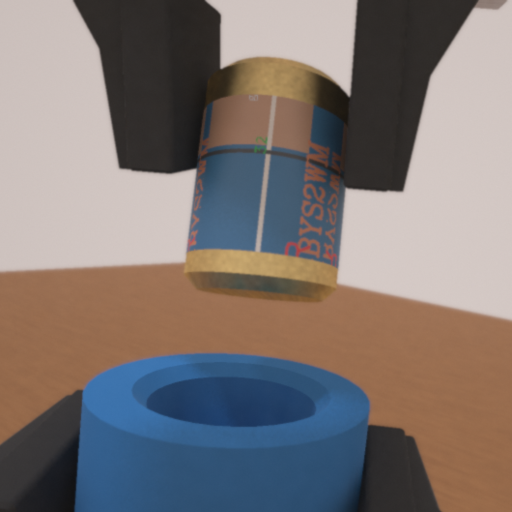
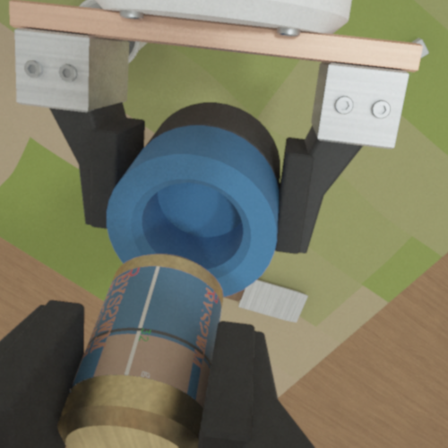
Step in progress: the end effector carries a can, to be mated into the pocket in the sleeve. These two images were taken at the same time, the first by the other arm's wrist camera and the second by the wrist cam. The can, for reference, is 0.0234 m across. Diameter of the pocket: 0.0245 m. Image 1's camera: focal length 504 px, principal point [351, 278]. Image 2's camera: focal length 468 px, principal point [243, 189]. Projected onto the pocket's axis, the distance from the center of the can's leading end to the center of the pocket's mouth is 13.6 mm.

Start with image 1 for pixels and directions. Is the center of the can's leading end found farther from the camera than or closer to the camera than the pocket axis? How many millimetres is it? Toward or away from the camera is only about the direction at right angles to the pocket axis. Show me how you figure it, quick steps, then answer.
Image 1: leading end at [260, 295], pocket at [235, 388]
Image 2: leading end at [170, 284], pocket at [190, 233]
Let g be the gap along the axis, d the offset away from image 1's camera, and s the offset to the right in image 1
s ≈ 2.3 mm
In image 1 it looks 14.2 mm out along the axis: 0.95 g + 0.32 d = 14.2
In image 2 it looks 11.8 mm out along the axis: 0.58 g + 0.74 d + 0.34 s = 11.8
Solving: g = 13.5 mm, d = 4.3 mm
Answer: Farther, 4.3 mm
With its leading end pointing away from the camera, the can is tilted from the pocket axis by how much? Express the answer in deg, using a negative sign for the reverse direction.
-12
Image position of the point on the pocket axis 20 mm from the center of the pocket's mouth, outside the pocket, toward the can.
[248, 255]
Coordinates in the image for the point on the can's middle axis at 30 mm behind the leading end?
[280, 111]
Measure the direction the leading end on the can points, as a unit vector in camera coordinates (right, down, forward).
[-0.09, 0.99, -0.11]
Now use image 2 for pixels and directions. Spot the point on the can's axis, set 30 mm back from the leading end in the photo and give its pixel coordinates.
[132, 429]
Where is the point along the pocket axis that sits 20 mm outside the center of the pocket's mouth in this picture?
[170, 288]
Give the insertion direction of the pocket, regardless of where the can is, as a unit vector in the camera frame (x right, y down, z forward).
[0.09, -0.47, 0.88]
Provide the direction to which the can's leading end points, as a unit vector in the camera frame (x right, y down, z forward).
[0.08, -0.64, 0.77]
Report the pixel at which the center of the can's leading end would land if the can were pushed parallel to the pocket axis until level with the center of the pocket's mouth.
[183, 248]
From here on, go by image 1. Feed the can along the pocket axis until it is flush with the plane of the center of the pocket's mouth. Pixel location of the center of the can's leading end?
[252, 381]
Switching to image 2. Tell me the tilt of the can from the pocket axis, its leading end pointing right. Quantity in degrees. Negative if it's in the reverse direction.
-4
